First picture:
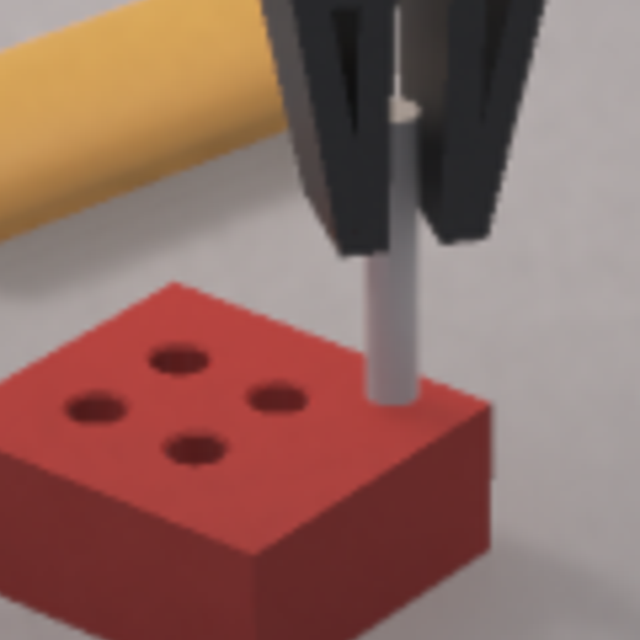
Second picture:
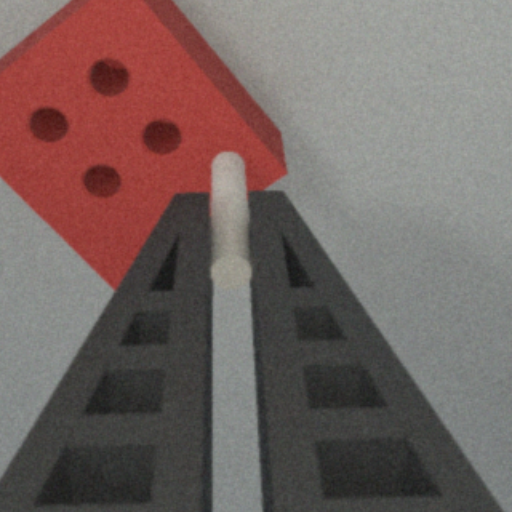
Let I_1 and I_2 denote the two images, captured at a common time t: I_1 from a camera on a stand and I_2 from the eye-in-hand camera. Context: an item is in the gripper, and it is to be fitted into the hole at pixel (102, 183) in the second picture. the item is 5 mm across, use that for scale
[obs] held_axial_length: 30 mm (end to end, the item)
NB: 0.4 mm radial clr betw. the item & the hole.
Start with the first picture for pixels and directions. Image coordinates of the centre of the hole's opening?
[196, 447]
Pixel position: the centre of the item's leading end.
[392, 393]
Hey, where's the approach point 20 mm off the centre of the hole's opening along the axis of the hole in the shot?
[193, 258]
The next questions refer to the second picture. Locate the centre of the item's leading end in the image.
[228, 166]
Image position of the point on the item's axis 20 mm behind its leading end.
[230, 231]
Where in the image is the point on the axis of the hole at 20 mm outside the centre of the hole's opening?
[84, 249]
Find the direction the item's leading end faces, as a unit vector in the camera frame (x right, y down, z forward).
[-0.01, -0.45, 0.90]
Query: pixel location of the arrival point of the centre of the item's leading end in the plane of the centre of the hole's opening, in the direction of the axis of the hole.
[228, 162]
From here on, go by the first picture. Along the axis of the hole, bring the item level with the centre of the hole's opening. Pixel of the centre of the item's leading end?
[392, 404]
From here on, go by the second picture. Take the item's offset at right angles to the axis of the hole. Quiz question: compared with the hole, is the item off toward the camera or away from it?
Toward it
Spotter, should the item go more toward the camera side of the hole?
No
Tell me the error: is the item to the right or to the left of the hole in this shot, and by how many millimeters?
To the right, 19 millimeters
